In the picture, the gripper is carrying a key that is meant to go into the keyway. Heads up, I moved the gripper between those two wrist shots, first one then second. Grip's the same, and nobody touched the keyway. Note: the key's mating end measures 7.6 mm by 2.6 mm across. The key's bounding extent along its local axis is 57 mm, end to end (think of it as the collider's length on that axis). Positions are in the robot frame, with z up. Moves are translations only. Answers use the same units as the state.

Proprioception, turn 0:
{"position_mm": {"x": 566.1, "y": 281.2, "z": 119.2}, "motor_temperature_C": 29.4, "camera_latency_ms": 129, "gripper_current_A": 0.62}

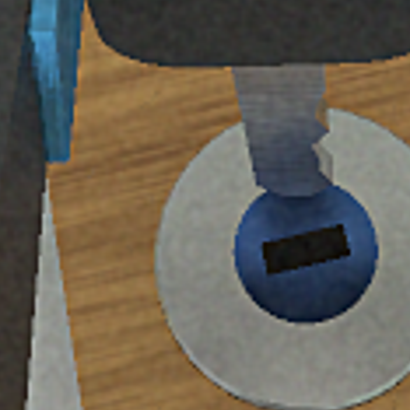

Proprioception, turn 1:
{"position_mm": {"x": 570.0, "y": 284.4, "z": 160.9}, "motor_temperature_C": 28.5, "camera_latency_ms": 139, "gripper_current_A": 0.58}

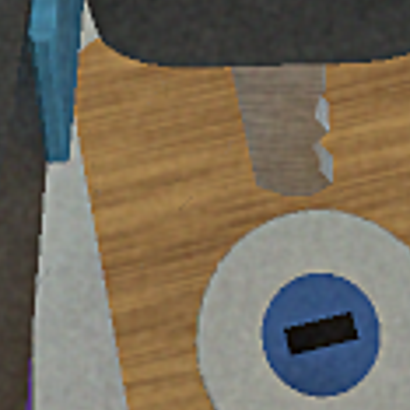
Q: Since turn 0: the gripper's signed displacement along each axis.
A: {"x": 3.9, "y": 3.2, "z": 41.7}

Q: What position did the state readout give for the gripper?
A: {"x": 570.0, "y": 284.4, "z": 160.9}
